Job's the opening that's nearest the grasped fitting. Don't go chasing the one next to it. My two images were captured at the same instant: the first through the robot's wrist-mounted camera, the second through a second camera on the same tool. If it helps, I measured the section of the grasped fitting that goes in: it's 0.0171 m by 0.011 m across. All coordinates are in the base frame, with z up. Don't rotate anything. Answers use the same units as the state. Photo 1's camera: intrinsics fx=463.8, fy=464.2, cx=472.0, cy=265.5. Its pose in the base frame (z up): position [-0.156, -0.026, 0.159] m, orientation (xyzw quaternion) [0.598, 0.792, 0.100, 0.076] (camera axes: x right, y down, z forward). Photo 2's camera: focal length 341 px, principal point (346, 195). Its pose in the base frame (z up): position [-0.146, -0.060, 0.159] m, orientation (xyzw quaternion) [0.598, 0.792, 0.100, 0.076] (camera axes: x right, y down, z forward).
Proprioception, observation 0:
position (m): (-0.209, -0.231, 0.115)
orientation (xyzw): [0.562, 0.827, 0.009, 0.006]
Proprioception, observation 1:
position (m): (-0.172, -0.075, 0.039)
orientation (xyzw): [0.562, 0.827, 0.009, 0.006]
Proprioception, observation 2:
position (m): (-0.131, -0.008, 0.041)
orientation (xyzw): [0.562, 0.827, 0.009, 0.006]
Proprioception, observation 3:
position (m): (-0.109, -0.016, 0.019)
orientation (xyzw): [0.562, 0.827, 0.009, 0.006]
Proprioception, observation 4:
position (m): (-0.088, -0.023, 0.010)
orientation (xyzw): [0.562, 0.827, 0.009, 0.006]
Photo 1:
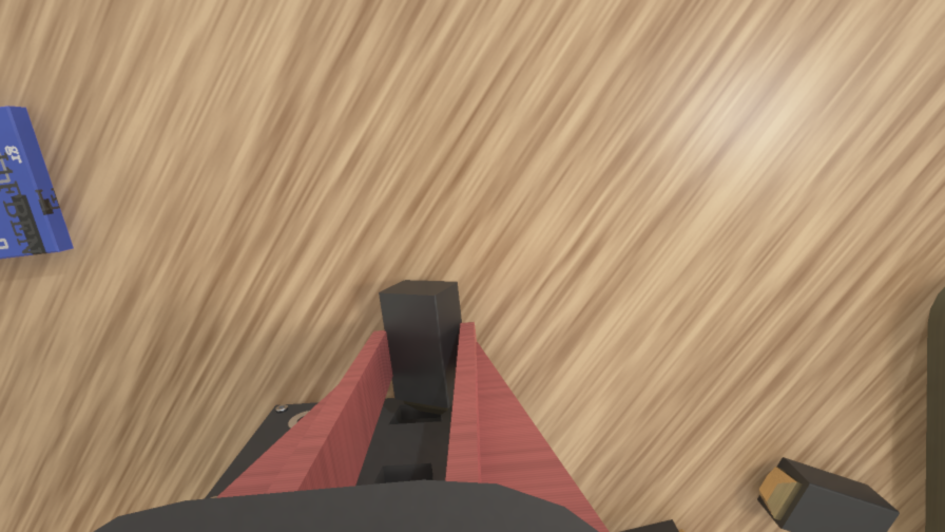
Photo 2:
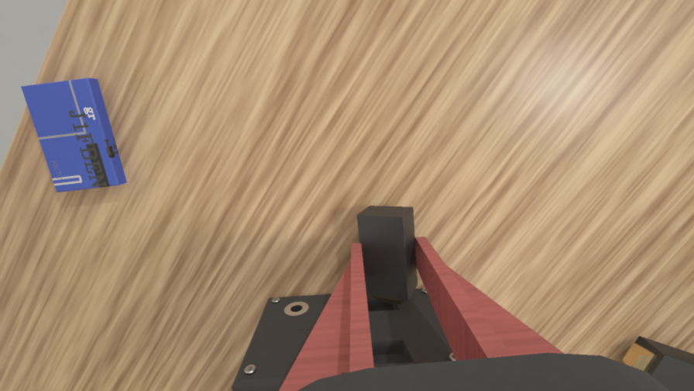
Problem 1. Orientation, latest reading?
[0.562, 0.827, 0.009, 0.006]

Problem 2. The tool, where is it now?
(-0.088, -0.023, 0.010)

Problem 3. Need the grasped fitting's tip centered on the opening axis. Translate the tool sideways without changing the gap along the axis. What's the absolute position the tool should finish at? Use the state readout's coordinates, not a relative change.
(-0.086, -0.029, 0.009)
